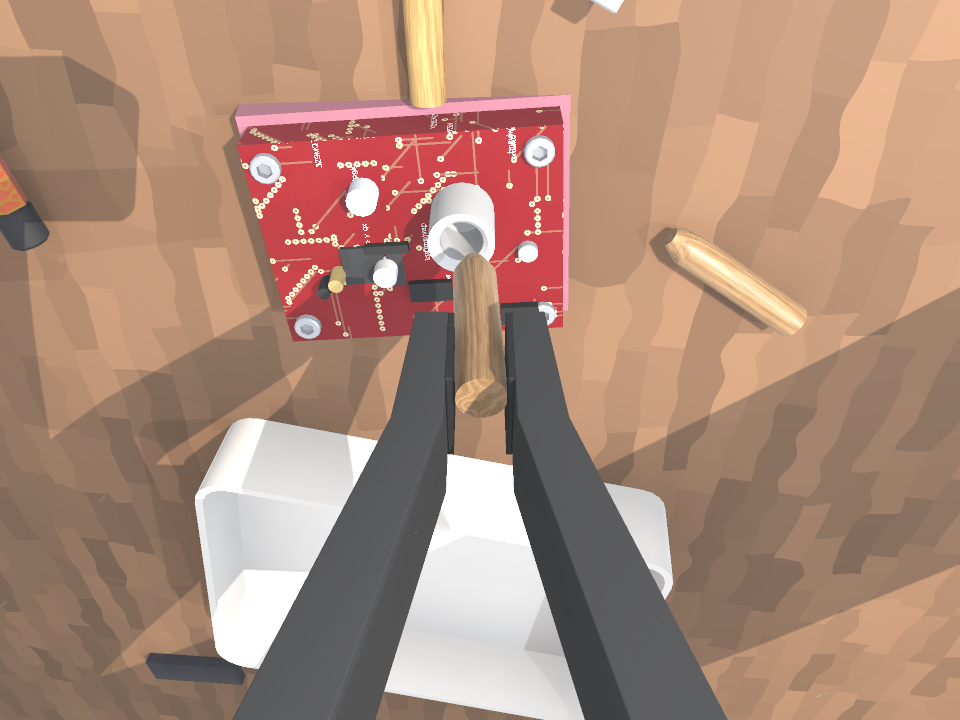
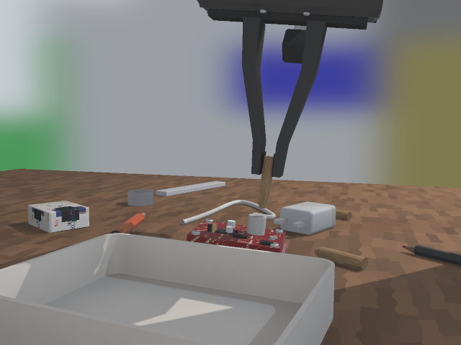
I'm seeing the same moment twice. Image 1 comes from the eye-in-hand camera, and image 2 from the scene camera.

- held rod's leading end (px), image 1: (473, 262)

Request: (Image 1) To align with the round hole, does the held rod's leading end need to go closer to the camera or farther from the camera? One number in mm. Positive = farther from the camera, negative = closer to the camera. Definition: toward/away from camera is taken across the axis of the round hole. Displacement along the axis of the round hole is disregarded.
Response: -0.1
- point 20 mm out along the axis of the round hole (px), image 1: (459, 295)

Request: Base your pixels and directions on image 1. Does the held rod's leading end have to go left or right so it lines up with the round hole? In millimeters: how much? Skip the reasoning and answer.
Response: left, 2.8 mm

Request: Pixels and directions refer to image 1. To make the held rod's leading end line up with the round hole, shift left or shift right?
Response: left
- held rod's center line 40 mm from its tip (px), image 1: (480, 384)
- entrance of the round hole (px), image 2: (257, 215)
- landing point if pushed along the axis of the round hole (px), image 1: (474, 244)
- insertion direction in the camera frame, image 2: [-0.11, 0.99, 0.11]
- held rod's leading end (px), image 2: (261, 207)
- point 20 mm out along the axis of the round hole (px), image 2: (260, 192)
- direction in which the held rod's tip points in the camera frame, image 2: [-0.15, 0.98, 0.12]
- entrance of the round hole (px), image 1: (461, 244)
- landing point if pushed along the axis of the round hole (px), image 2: (260, 216)
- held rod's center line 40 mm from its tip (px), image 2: (269, 160)

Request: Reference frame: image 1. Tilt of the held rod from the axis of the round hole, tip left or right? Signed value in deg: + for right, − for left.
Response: -2

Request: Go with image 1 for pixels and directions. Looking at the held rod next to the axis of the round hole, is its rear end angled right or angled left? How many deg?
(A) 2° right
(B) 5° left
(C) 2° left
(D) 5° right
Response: A
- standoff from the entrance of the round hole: 7.4 mm

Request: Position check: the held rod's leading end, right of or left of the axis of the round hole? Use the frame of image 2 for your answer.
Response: right

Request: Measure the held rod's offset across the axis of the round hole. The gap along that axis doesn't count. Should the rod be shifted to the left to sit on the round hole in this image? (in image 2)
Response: Yes
